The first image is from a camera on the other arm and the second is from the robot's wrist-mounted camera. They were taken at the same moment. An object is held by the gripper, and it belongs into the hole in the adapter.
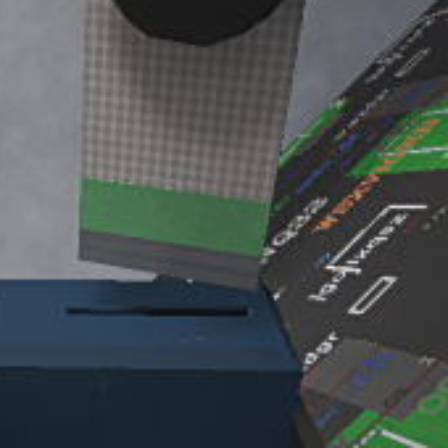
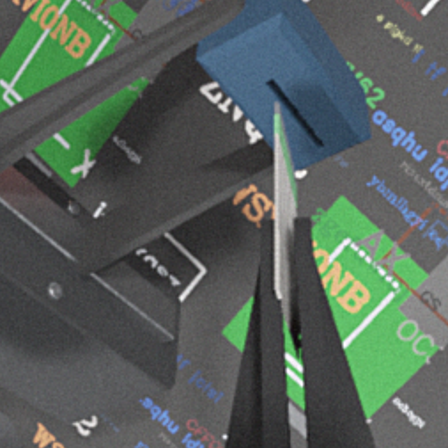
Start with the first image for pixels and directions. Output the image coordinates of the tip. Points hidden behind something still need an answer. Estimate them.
(165, 273)

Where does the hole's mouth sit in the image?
(157, 311)

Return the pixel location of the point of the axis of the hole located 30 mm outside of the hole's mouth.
(181, 46)

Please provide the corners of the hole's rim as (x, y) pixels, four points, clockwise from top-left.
(67, 306), (247, 308), (250, 315), (67, 313)

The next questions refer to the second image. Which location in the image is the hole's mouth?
(296, 116)

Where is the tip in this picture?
(285, 140)

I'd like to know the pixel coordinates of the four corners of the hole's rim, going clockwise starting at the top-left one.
(265, 83), (273, 79), (325, 147), (318, 150)

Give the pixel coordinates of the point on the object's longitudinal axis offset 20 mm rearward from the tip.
(286, 207)

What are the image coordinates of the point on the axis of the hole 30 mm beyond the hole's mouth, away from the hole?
(299, 215)

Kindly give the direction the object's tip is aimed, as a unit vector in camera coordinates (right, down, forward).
[-0.02, -0.78, 0.63]

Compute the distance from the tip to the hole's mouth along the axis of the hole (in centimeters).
0.64

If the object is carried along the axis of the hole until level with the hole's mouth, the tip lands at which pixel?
(285, 122)

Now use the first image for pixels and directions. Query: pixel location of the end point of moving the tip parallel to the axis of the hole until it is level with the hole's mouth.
(160, 322)

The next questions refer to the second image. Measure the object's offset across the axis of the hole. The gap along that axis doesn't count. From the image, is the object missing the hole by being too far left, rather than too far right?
Yes

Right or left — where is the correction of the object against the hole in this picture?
Right

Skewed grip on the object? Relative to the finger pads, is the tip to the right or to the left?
right

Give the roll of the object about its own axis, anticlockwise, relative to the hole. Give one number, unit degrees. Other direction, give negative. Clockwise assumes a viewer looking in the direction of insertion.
-21.5

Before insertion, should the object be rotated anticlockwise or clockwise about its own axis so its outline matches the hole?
anticlockwise

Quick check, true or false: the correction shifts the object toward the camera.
True

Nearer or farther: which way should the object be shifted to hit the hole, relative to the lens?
Nearer

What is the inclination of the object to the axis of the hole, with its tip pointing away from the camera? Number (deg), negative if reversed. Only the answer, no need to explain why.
0.0

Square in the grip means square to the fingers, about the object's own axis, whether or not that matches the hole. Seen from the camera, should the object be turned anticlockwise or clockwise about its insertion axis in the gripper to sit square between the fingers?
Clockwise

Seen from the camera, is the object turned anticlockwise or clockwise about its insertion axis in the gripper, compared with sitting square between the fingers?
Anticlockwise

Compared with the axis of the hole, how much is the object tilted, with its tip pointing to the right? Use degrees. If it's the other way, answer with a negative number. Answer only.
0.0
